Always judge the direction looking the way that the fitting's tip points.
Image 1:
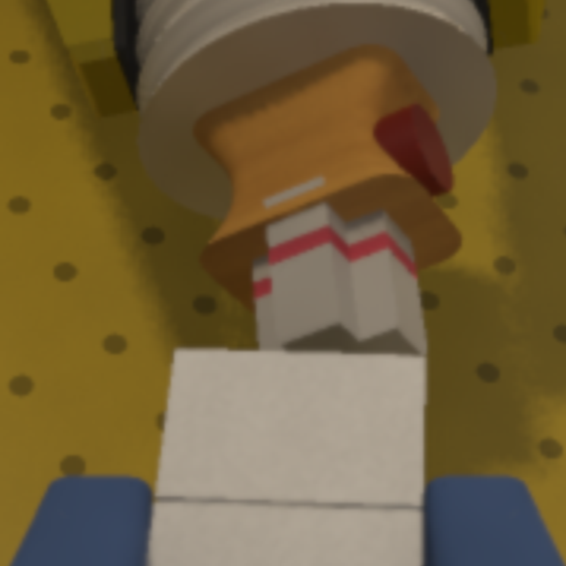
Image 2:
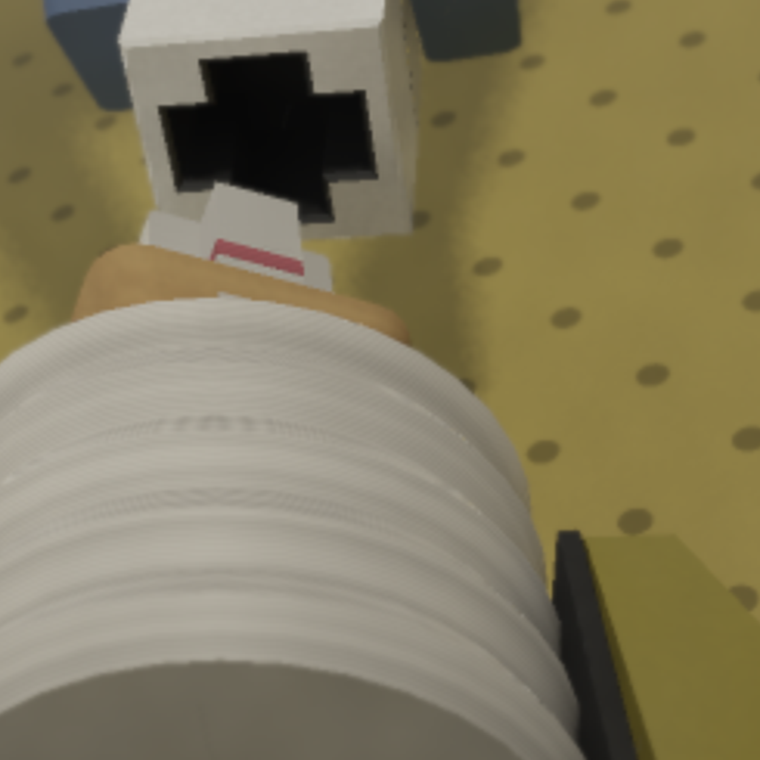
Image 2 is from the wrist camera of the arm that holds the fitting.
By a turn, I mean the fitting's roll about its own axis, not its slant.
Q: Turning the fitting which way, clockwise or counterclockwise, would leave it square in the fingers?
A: Counterclockwise
